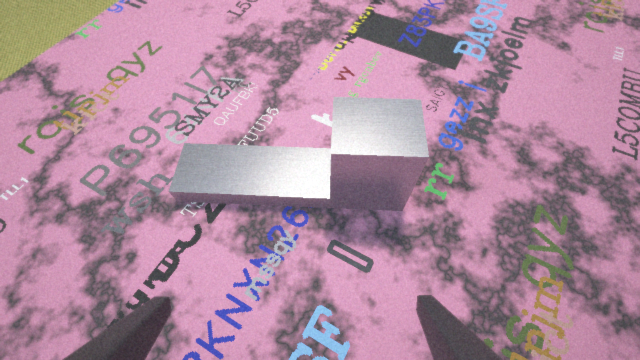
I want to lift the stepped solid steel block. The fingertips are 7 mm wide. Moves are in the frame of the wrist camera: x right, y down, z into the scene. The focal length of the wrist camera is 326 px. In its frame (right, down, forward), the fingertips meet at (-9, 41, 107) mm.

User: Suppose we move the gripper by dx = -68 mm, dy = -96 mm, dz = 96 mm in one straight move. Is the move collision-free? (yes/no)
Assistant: yes

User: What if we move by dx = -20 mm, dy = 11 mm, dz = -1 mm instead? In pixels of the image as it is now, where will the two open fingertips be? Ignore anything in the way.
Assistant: (109, 338) and (357, 336)

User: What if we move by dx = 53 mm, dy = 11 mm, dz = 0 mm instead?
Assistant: (329, 339) and (576, 337)

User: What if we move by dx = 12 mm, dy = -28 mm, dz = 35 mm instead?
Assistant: (235, 210) and (421, 209)

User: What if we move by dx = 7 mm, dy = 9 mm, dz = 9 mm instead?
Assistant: (201, 320) and (427, 319)
